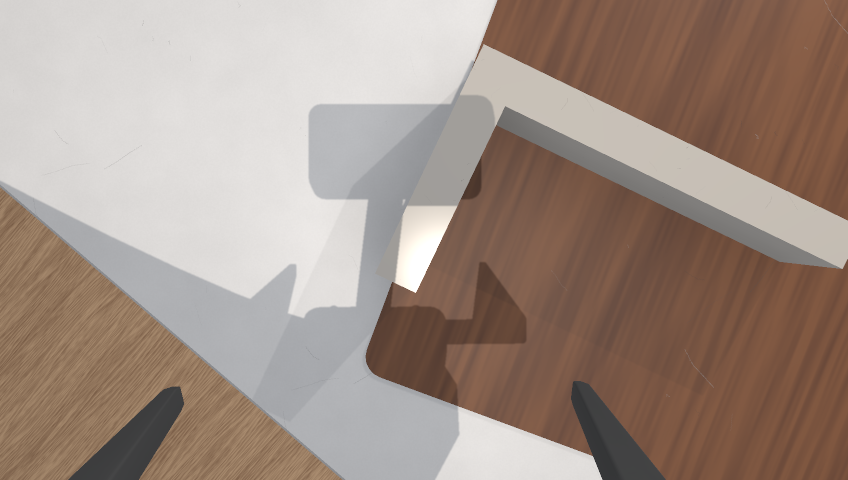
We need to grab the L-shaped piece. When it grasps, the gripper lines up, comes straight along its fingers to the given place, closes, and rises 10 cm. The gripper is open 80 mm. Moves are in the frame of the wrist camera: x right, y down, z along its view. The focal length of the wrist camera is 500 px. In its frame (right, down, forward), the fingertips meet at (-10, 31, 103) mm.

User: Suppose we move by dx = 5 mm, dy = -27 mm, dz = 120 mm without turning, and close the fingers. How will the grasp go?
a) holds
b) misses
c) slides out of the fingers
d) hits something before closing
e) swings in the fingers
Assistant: e

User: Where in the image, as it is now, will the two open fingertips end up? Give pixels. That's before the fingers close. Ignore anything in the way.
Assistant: (324, 250) and (504, 248)
